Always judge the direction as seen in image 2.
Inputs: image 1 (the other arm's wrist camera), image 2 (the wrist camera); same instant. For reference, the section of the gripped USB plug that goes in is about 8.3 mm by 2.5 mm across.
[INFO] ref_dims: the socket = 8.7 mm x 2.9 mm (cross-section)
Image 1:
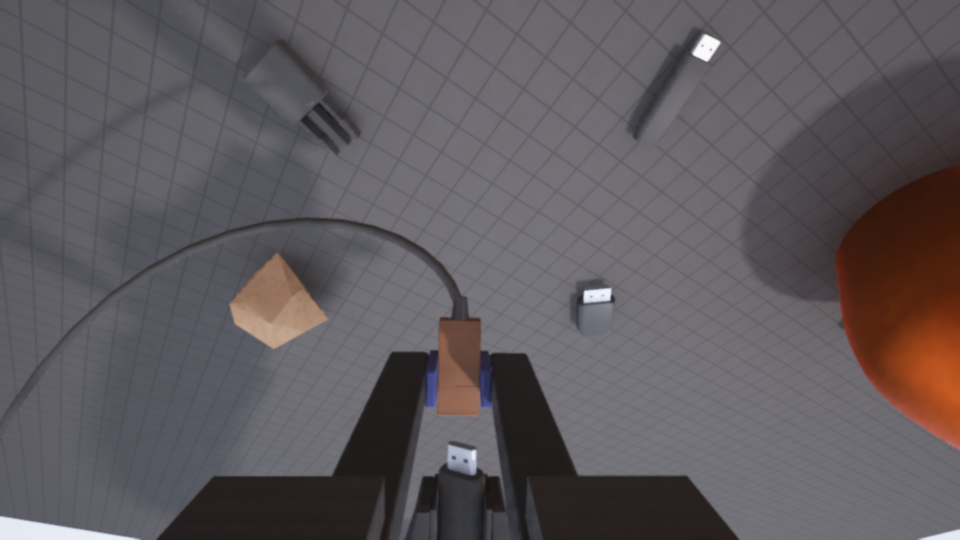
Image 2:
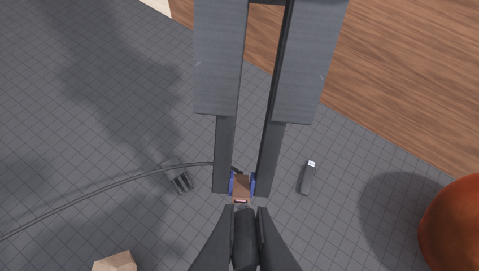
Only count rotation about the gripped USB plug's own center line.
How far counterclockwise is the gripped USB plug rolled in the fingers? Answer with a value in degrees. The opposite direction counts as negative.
28
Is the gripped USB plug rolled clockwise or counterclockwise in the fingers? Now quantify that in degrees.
28 deg counterclockwise
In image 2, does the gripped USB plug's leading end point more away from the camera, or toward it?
away
